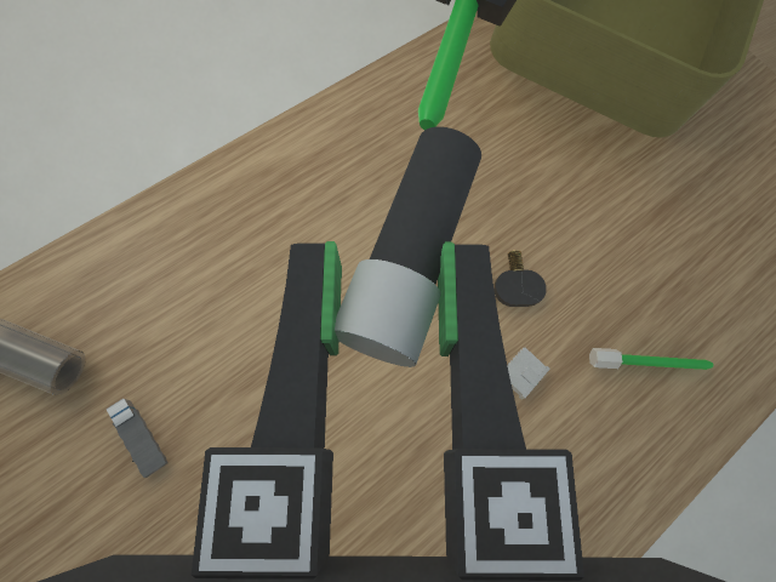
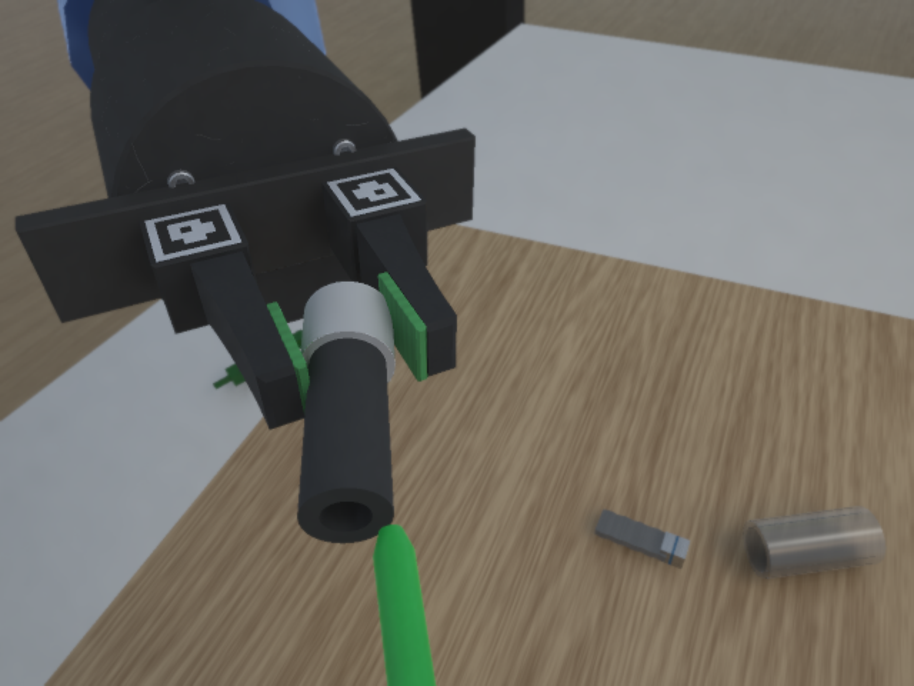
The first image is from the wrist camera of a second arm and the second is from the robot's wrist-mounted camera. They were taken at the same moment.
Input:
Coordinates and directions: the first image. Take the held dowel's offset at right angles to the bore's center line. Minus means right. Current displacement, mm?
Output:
6 mm
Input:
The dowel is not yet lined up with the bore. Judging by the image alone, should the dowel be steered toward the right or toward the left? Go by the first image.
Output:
Toward the right
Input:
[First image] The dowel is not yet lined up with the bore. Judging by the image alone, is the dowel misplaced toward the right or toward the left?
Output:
Toward the left
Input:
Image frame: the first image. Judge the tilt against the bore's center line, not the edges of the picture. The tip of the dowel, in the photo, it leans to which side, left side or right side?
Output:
right
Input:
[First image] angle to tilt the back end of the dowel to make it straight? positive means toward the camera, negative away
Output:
+8°
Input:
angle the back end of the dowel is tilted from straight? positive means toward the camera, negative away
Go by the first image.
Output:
-8°
